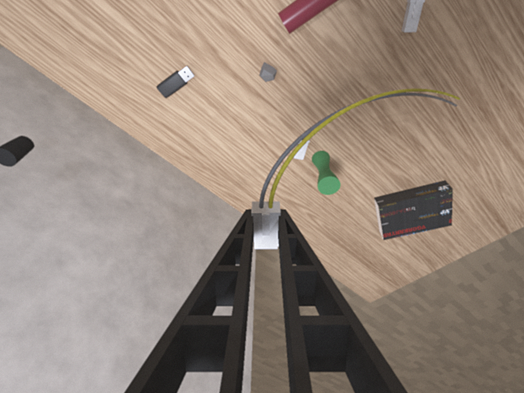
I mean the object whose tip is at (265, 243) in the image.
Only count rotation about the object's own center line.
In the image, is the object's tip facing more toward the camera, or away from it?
away

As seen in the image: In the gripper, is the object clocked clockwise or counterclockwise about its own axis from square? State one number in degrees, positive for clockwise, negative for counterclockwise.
0
